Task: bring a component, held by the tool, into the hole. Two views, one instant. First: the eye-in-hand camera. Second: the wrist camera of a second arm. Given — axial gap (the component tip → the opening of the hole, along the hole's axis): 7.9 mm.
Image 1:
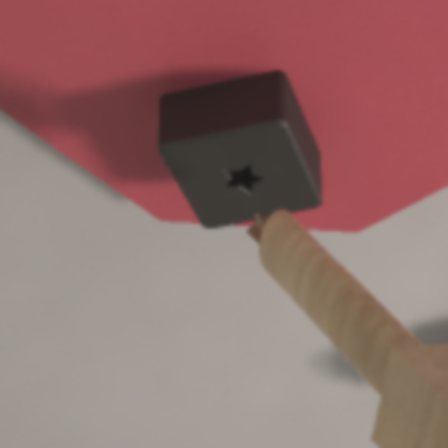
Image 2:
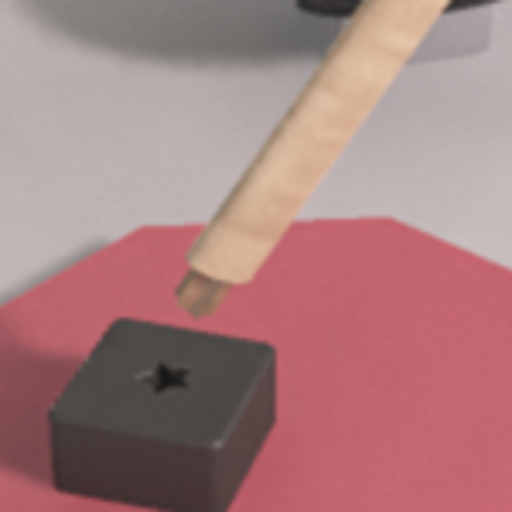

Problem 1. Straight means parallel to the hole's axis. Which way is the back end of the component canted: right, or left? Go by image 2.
It's canted right.
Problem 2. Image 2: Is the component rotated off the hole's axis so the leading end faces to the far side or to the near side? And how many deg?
near side, 6.3°
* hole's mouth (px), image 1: (243, 179)
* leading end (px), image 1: (262, 226)
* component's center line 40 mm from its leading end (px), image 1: (417, 387)
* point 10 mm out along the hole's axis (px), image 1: (243, 244)
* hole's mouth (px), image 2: (165, 377)
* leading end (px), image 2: (190, 306)
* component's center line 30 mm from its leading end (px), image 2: (384, 32)
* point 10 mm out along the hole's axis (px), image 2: (162, 283)
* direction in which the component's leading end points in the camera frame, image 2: [-0.59, 0.77, 0.23]
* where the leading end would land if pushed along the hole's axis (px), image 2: (192, 380)
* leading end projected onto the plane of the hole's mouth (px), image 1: (261, 174)
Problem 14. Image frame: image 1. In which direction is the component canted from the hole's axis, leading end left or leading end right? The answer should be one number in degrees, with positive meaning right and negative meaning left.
-21.0
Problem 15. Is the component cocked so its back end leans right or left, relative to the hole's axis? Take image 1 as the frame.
right
